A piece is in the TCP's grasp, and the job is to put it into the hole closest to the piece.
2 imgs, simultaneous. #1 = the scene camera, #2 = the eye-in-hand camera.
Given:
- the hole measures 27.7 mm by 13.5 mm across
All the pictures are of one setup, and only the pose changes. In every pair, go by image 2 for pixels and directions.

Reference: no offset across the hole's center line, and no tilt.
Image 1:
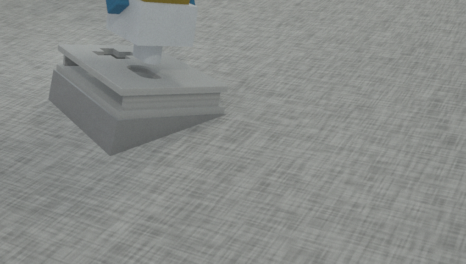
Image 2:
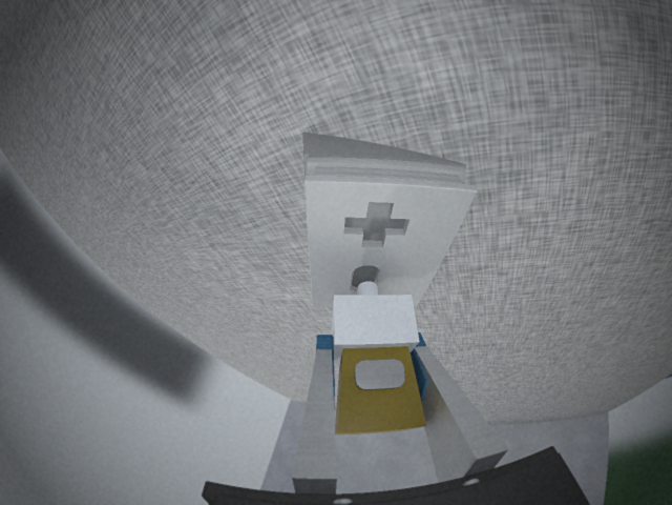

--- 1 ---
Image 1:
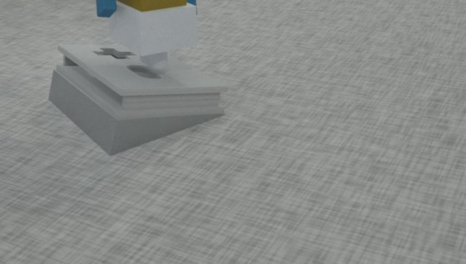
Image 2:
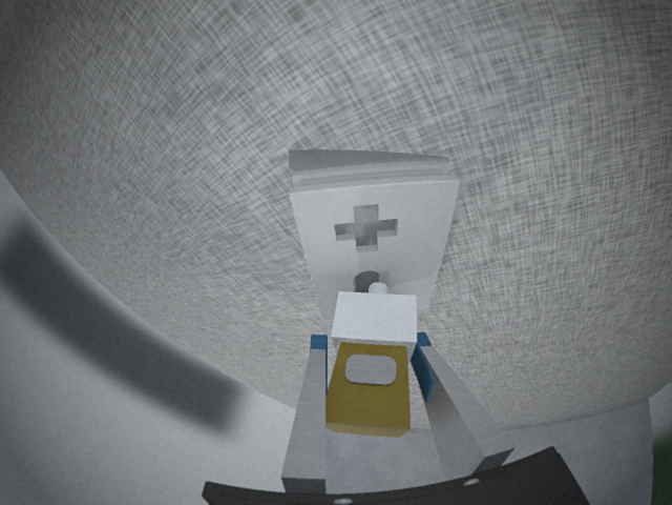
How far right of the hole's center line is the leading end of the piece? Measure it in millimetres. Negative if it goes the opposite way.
5.2
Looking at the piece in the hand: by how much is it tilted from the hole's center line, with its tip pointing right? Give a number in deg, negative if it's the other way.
11
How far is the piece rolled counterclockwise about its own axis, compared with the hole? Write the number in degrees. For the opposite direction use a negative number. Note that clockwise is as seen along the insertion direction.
0
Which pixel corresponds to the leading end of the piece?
(378, 295)
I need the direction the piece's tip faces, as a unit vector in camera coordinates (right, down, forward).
[0.15, -0.74, 0.66]

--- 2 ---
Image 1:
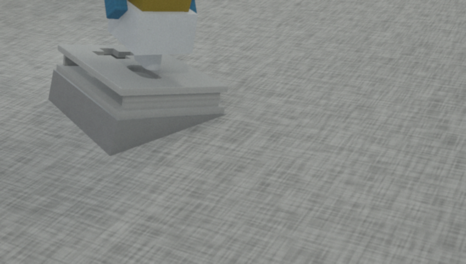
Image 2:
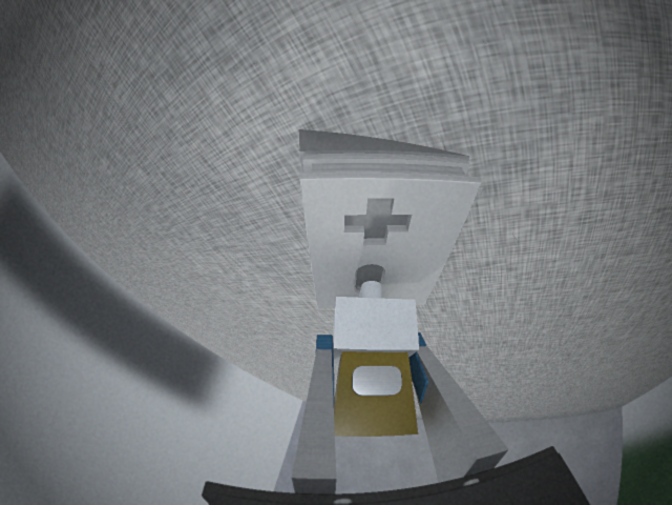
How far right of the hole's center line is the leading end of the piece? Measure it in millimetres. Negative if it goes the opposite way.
-0.2
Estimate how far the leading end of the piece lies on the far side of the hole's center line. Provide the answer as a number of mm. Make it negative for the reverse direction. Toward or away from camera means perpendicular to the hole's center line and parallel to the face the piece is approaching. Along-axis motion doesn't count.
1.2
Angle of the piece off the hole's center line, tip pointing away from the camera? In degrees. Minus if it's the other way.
-5
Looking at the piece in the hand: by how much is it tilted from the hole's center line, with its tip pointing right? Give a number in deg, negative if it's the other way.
4
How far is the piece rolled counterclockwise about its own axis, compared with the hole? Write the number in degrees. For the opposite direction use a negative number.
-3
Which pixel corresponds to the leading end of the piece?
(369, 290)
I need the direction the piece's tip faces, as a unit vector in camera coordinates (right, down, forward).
[0.04, -0.84, 0.54]

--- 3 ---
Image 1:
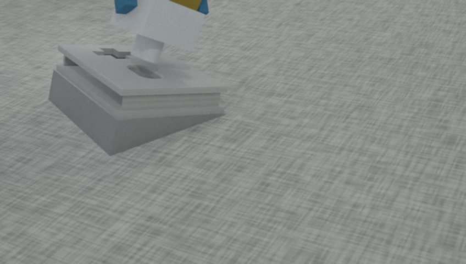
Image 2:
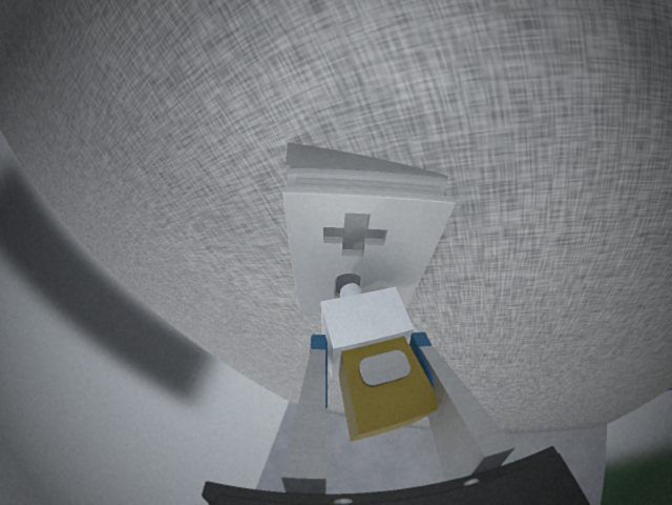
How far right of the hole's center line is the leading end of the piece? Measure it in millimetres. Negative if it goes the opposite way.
0.4
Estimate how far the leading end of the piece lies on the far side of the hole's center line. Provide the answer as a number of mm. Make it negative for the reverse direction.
-3.3
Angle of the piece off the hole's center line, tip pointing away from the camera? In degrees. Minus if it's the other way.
3
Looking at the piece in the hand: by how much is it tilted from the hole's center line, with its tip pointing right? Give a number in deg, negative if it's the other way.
-15
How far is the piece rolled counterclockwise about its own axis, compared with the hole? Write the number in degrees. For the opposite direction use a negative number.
0
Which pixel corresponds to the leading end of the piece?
(348, 296)
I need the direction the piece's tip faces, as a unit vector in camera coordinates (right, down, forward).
[-0.24, -0.72, 0.66]

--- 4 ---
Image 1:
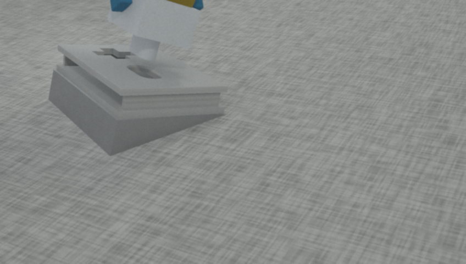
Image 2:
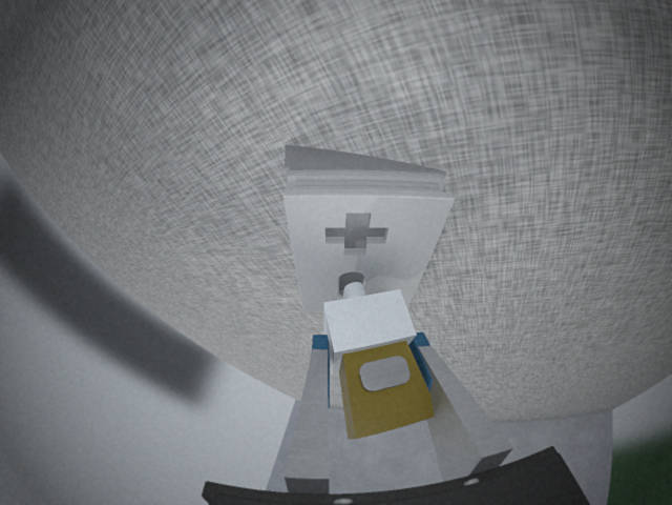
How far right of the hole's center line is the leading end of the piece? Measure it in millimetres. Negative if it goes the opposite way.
0.3
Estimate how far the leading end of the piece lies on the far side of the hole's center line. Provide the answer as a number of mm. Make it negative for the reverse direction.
-6.3
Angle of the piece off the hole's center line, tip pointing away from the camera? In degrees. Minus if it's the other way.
-1
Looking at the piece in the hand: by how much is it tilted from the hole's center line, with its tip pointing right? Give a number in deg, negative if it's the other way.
-11
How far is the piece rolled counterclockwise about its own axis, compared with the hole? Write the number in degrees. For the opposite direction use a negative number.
-1
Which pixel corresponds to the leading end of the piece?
(352, 293)
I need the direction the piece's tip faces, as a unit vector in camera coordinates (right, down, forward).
[-0.20, -0.77, 0.60]

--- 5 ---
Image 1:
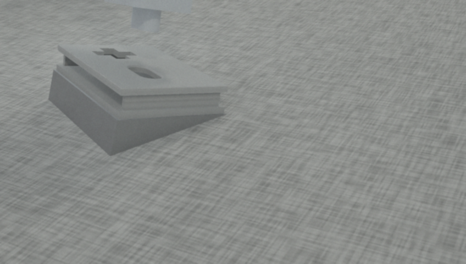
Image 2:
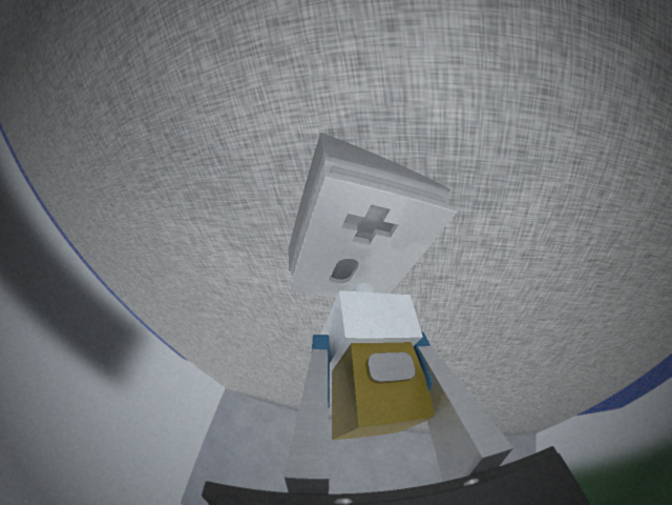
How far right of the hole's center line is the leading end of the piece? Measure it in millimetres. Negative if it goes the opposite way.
7.5
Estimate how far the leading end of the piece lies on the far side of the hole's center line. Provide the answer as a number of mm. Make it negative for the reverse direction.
-10.4
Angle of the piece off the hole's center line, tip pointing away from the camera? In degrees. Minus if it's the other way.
5
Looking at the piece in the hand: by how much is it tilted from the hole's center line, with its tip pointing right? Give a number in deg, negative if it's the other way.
-5
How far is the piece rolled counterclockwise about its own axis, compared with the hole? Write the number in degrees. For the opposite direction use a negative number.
2
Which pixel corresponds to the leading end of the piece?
(358, 295)
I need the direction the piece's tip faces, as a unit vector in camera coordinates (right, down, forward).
[-0.10, -0.72, 0.69]
